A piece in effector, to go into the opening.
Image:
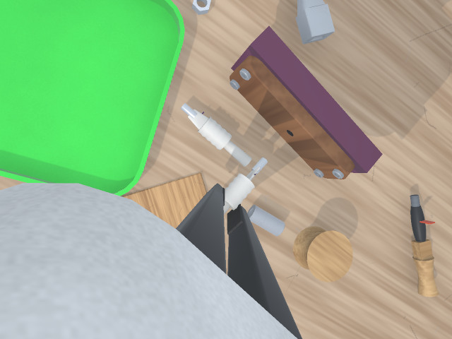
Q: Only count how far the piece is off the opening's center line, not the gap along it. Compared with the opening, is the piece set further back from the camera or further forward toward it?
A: Further forward

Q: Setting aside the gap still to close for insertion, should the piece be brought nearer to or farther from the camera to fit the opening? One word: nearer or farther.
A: farther
